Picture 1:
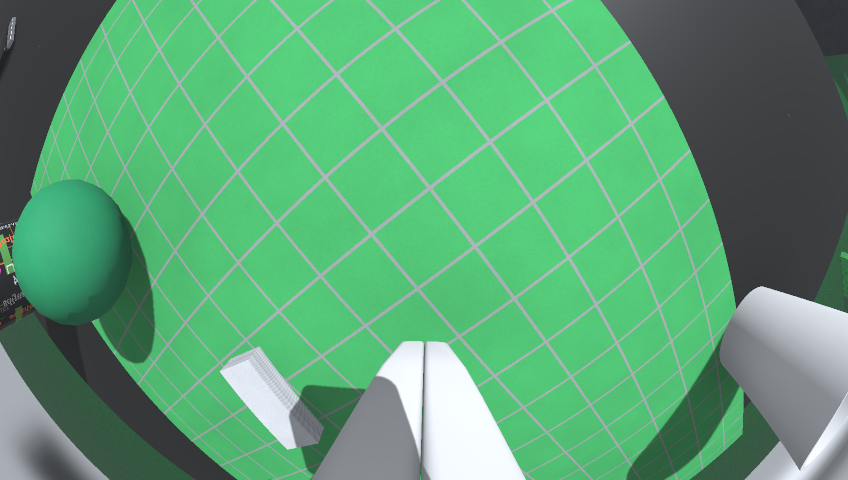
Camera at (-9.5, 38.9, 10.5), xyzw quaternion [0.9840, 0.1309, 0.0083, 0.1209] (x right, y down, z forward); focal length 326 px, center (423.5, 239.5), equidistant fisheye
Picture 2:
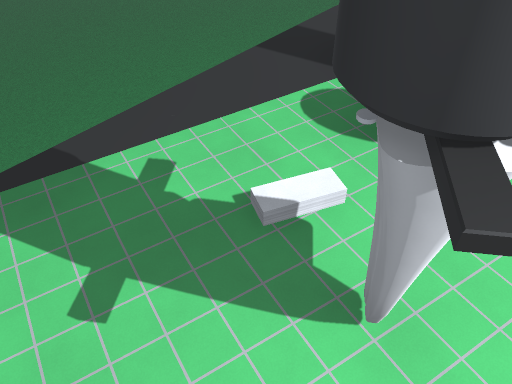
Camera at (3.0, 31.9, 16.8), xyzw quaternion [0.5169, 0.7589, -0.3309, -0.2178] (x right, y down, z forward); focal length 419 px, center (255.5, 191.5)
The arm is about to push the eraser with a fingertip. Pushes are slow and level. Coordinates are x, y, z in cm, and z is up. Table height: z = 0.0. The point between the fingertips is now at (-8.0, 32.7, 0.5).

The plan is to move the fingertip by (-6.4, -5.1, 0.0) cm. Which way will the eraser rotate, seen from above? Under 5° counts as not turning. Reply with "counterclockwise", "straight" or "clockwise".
counterclockwise

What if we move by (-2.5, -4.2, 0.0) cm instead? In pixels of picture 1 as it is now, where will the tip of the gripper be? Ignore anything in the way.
(340, 409)

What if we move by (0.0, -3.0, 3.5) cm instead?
(398, 472)

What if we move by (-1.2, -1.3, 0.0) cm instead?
(383, 366)

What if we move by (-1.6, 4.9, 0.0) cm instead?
(414, 201)
